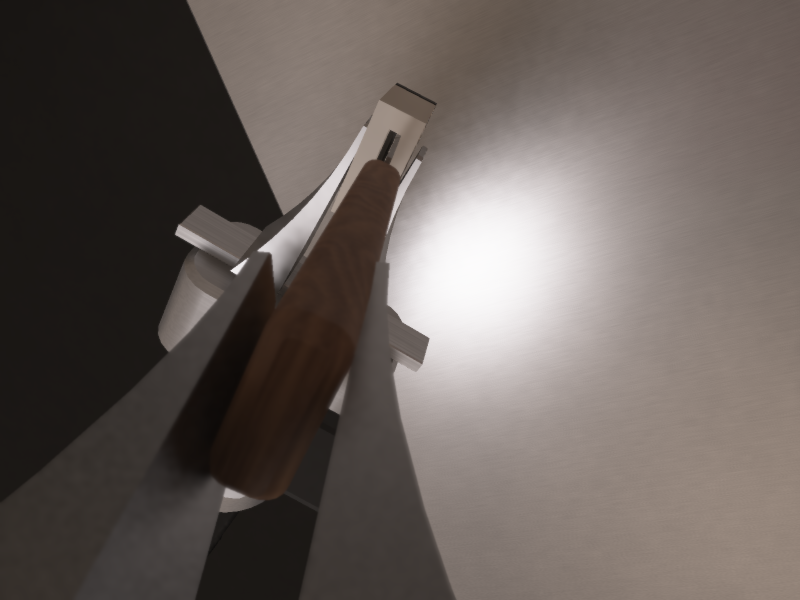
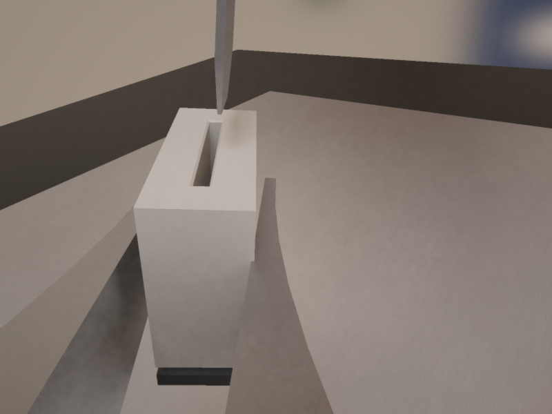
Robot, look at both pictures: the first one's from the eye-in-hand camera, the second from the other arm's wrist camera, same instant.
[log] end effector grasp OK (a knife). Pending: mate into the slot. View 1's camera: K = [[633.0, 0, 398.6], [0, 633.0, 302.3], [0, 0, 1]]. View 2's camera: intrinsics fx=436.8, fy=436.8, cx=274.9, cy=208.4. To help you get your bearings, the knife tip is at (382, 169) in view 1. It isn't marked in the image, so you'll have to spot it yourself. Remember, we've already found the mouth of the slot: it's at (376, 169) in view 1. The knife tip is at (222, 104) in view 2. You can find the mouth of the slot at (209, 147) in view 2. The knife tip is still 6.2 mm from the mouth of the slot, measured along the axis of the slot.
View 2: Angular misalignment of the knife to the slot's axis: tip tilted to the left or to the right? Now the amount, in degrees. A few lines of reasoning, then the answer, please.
Tip at (222, 104)
10 mm back along its center line: (225, 37)
If it were straight, that would be at (222, 38)
The difference has a component of 3.9 px to the right
At about 6.76 px/mm, that's 3.9 / 6.76 = 0.6 mm
Its back end leans asin(0.6 / 10) = 3° that way, so its tip points to the left
=> 3° left
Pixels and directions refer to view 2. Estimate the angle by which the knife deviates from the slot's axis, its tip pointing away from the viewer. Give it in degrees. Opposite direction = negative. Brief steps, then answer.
If it were straight, the knife would be seen about 72° from end-on
It's seen about 79° from end-on
Its back end leans 79 - 72 = 7° away from the viewer, so its tip points toward the viewer
=> -7
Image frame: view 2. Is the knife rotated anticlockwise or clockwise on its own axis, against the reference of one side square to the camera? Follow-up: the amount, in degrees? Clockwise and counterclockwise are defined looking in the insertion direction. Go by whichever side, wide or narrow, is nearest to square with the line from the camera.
3° clockwise
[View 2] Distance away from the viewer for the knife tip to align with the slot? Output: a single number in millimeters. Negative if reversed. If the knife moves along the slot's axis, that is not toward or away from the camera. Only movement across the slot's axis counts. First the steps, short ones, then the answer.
View 2: tip at (222, 104), slot at (209, 147)
View 1: tip at (382, 169), slot at (376, 169)
Let g be the gap along the axis, d the offset away from view 2's camera, and s the offset to the right in view 2
s ≈ 2.3 mm
In view 2 it looks 6.8 mm out along the axis: 0.92 g + 0.4 d - 0.01 s = 6.8
In view 1 it looks -1.1 mm out along the axis: 0.32 g - 0.92 d - 0.23 s = -1.1
Solving: g = 6.2 mm, d = 2.8 mm
=> -2.8
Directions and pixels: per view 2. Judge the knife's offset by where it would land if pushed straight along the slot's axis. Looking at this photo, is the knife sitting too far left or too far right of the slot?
It's sitting too far right.
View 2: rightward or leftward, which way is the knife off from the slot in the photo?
rightward
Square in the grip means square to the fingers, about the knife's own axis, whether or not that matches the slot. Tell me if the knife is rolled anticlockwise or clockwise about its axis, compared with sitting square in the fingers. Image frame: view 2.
clockwise
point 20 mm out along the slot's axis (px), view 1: (363, 188)
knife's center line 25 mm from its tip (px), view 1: (375, 186)
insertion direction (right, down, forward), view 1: [0.15, -0.45, 0.88]
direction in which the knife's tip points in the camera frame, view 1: [0.05, -0.37, 0.93]
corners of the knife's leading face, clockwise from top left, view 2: (224, 96), (227, 96), (221, 114), (217, 114)
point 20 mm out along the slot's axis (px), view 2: (205, 12)
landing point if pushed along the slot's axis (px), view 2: (223, 141)
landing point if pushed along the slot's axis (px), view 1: (386, 163)
